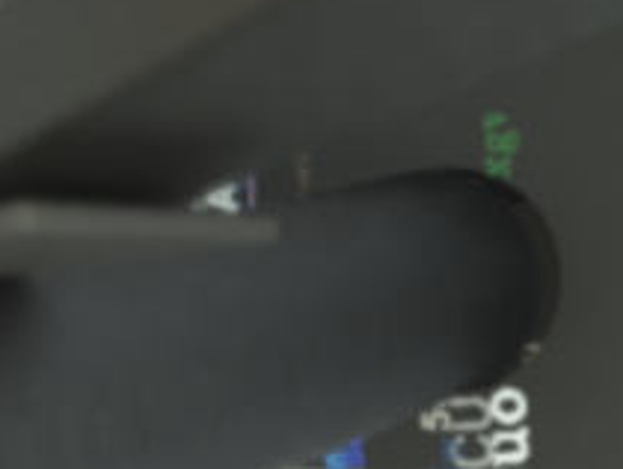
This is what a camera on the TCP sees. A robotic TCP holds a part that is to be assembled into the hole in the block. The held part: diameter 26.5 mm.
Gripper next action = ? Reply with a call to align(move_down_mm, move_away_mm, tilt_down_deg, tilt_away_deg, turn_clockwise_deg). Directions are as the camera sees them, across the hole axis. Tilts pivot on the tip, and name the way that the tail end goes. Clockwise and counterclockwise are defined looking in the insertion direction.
align(0.0, 0.0, -12, -6, 0)
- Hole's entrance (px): (445, 281)
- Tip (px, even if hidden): (437, 280)
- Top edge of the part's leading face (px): (442, 184)
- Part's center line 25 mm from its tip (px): (329, 317)
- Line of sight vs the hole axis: 18.5°
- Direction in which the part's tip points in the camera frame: [0.67, -0.21, 0.71]
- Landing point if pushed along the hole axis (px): (445, 281)
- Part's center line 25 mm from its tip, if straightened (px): (358, 271)
